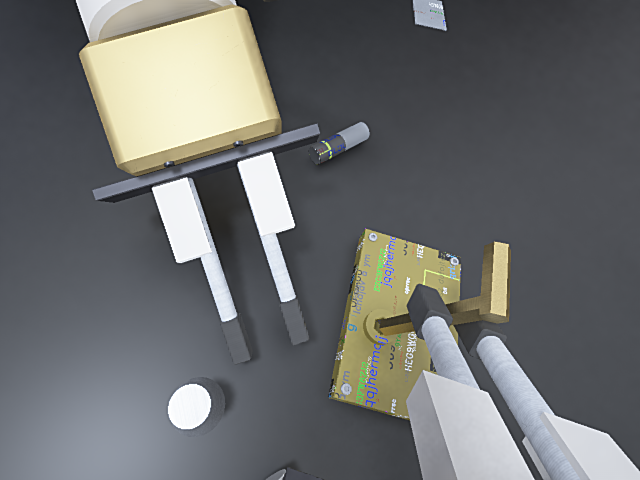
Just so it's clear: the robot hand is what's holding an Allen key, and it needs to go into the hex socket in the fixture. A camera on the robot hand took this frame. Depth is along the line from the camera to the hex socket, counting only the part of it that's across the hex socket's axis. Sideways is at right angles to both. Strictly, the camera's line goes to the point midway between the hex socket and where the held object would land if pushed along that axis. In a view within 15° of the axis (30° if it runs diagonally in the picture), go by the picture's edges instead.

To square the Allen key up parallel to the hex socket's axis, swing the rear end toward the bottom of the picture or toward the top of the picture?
Up

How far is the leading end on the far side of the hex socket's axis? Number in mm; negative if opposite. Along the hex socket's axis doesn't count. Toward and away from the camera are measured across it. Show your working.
Leading end at (386, 327), hex socket at (382, 325)
Gap along the axis ≈ 14.3 mm
Pushed straight in, it lands at (376, 332)
Its miss has a component of 8.2 px to the near side
Scale that way ≈ 1.63 px/mm
Offset = 8.2 / 1.63 = 5.0 mm
So: -5.0

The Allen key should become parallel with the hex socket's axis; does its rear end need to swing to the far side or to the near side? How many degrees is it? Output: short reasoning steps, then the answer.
Leading end at (386, 327)
50 mm back along its center line: (457, 312)
If it were straight, that would be at (431, 302)
The difference has a component of 17.5 px to the far side
At about 2.14 px/mm, that's 17.5 / 2.14 = 8.2 mm
Its rear end leans asin(8.2 / 50) = 9° that way, so its leading end points to the near side
So: Near side, 9 degrees
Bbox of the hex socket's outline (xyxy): [374, 317, 390, 334]
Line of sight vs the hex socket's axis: 24 degrees
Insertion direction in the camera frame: [-0.17, 0.43, 0.89]
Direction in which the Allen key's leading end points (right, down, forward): [-0.38, 0.34, 0.86]
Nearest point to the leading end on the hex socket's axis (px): (392, 320)
